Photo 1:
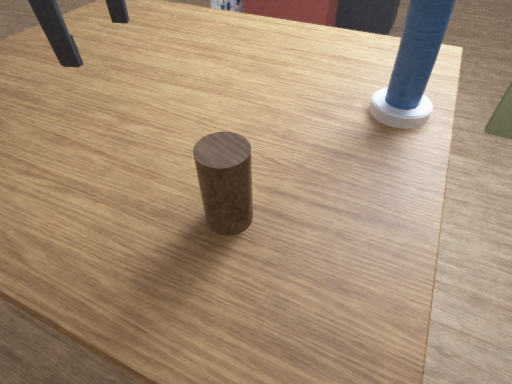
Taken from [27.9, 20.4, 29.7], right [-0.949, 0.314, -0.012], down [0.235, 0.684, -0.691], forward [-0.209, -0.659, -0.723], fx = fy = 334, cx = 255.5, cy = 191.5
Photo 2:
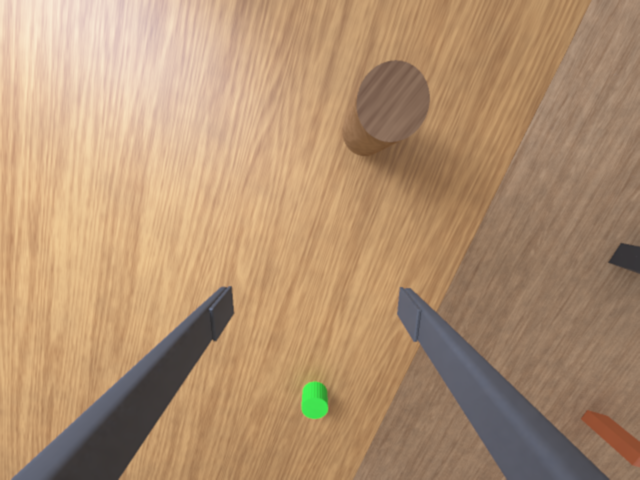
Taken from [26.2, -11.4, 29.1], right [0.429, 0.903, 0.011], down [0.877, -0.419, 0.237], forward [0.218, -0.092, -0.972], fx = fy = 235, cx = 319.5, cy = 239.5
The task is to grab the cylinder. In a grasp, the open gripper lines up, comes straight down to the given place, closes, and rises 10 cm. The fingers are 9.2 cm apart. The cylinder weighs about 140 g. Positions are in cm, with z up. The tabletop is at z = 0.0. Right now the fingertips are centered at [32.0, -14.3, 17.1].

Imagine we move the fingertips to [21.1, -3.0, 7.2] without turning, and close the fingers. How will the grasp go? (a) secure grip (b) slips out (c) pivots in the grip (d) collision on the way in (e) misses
b
